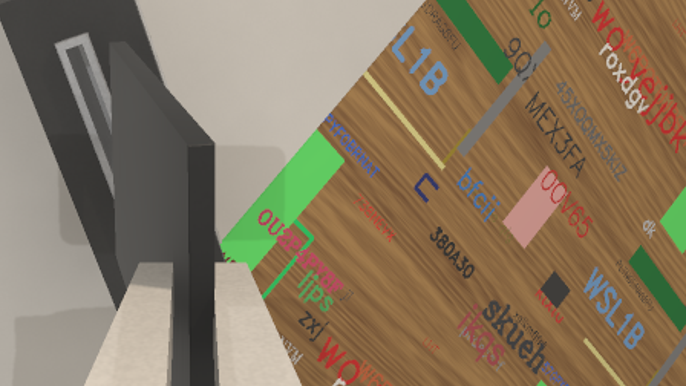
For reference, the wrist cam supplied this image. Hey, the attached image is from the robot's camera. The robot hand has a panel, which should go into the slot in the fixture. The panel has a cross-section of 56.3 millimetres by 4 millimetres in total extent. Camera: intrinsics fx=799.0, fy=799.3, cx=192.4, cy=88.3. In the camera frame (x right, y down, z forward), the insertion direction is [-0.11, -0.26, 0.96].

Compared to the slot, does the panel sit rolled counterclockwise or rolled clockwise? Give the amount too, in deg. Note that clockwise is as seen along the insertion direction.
clockwise, 18°
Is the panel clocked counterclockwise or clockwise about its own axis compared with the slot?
clockwise
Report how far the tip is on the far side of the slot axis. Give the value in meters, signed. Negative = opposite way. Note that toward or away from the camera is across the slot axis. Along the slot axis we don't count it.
-0.0005
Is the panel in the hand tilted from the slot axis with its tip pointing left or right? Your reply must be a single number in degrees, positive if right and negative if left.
-7
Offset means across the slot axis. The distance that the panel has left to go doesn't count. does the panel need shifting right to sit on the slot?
no
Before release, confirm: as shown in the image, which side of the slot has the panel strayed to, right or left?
Right
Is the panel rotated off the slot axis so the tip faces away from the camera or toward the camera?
away
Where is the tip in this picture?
[120, 152]
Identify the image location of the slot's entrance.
[112, 149]
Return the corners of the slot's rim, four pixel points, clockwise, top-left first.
[65, 49], [82, 43], [156, 241], [140, 246]
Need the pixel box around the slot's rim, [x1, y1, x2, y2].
[65, 43, 156, 246]
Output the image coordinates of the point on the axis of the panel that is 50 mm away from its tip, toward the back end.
[157, 229]
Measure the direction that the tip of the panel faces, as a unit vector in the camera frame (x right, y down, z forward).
[-0.23, -0.22, 0.95]
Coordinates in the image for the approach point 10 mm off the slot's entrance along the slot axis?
[113, 163]
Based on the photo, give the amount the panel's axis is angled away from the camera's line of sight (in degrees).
19°
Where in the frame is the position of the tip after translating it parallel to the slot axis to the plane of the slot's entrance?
[120, 147]
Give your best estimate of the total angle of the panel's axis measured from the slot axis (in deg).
7°
